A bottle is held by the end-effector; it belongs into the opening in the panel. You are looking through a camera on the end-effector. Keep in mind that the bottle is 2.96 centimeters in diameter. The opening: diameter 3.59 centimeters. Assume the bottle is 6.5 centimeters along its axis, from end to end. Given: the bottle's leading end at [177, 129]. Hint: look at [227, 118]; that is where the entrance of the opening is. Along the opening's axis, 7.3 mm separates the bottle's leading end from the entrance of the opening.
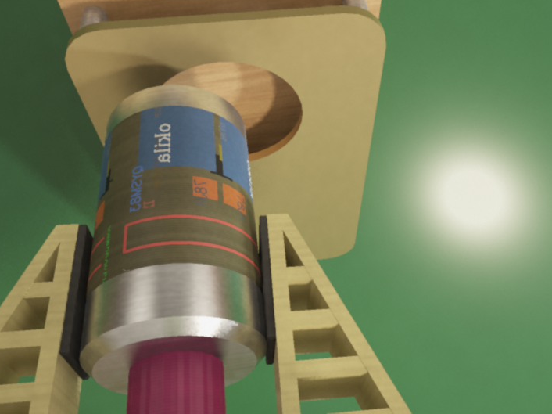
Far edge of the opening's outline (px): [225, 164]
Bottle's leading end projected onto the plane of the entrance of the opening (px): [178, 105]
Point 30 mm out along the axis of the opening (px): [231, 228]

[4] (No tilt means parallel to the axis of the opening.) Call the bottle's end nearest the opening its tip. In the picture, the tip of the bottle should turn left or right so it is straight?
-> right

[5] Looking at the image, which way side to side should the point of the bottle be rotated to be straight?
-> Right
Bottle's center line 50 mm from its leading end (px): [177, 349]
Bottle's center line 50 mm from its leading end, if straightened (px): [169, 357]
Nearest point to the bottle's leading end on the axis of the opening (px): [228, 142]
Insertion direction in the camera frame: [-0.10, -0.81, 0.58]

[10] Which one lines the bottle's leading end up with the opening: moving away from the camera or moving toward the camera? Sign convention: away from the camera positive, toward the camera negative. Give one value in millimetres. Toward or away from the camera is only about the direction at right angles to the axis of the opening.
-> 4.2

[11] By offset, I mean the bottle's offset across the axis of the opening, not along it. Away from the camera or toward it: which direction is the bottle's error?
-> Toward the camera.
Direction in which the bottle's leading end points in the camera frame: [-0.14, -0.77, 0.63]

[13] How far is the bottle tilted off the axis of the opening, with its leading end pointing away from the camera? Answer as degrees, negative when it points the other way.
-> 3.8

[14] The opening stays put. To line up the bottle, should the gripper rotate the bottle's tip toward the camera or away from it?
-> Rotate the tip 3.8° toward the camera.
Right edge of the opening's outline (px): [301, 120]
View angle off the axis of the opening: 48.3°
